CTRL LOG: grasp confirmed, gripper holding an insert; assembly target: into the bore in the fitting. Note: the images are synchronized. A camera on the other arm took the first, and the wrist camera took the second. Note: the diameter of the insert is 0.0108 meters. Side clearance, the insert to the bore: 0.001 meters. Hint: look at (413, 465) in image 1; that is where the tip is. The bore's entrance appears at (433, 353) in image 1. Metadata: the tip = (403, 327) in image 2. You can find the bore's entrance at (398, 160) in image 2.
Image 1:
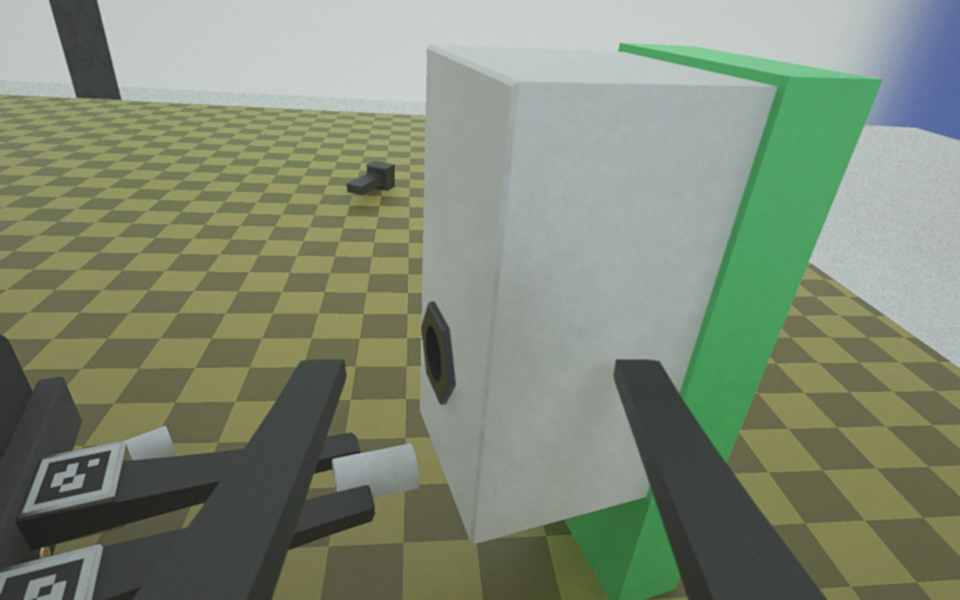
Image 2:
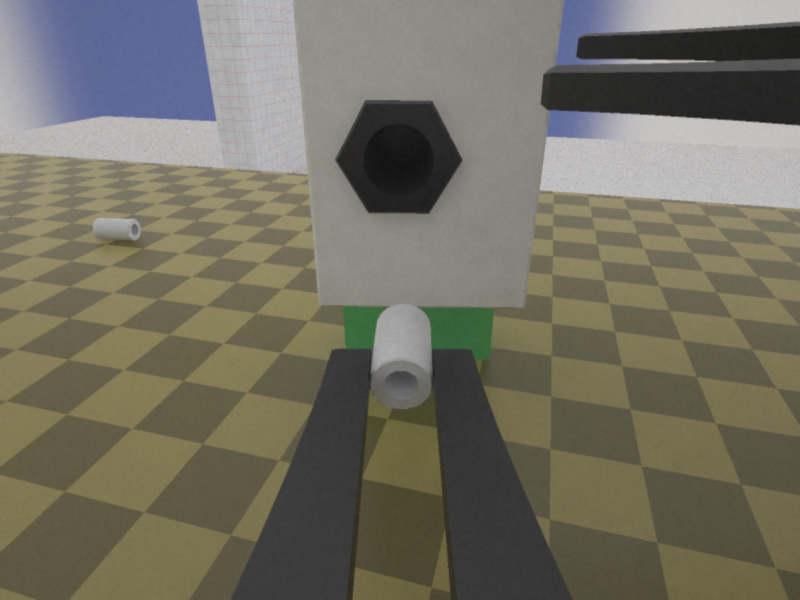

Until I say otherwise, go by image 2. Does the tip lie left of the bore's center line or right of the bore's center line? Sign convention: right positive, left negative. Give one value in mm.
3.0
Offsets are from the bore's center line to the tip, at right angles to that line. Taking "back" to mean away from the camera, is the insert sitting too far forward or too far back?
too far back
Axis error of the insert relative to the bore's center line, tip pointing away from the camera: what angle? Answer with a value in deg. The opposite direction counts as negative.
0.0
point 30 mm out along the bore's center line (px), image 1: (290, 375)
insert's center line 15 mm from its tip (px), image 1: (351, 479)
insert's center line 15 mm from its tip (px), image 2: (401, 371)
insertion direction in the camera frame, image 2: [0.02, -0.46, 0.89]
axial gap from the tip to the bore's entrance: 4.4 mm
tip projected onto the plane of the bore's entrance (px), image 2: (403, 316)
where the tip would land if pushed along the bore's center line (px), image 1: (431, 462)
